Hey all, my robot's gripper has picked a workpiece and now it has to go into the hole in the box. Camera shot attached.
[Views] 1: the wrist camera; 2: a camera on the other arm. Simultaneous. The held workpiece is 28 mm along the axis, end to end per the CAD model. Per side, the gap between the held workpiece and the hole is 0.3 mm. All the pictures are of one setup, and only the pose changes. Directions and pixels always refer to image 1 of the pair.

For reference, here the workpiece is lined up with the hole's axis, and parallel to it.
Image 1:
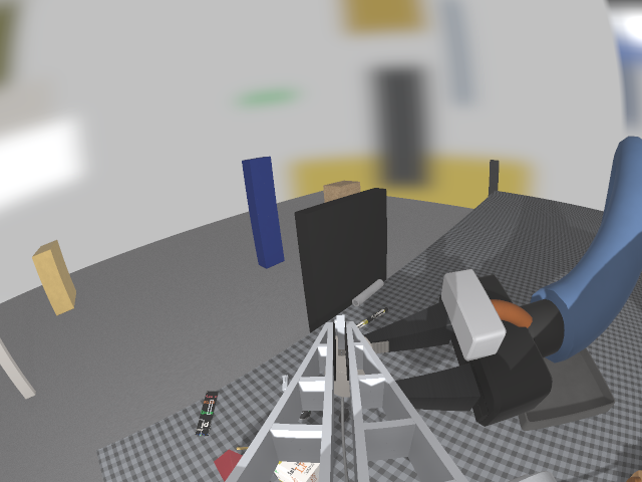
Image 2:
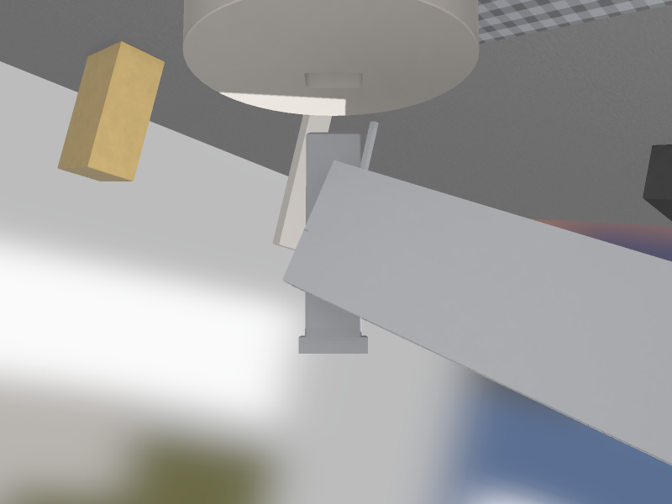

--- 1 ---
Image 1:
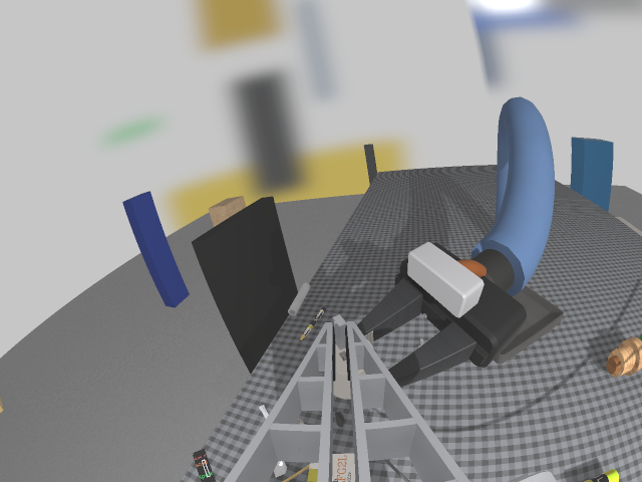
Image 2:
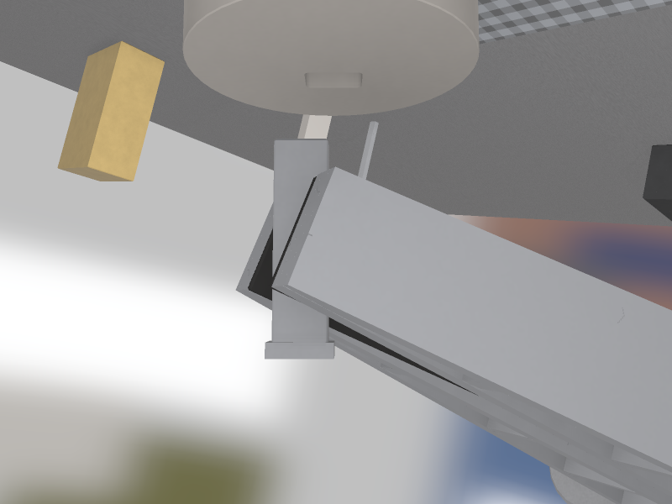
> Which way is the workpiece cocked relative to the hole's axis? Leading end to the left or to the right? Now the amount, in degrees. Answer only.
0 degrees

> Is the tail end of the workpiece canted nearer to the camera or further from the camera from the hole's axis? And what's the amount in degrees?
0 degrees

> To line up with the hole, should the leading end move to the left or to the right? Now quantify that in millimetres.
right, 2.3 mm

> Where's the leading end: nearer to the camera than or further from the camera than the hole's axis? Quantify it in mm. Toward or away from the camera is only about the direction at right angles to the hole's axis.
further, 3.5 mm
